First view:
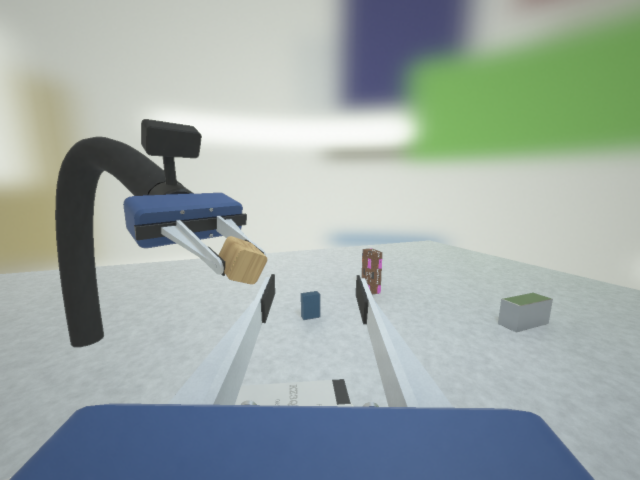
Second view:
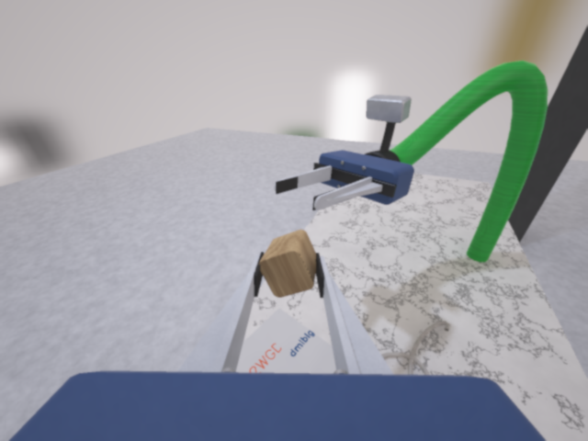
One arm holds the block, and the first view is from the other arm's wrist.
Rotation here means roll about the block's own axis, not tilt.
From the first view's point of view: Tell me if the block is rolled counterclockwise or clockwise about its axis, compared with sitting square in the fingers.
clockwise
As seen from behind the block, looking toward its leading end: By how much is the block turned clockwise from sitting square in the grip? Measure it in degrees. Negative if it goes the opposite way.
-25
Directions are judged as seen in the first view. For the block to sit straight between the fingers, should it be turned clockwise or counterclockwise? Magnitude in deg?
25° counterclockwise
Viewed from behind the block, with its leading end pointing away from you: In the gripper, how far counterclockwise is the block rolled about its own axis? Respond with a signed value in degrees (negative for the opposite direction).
25
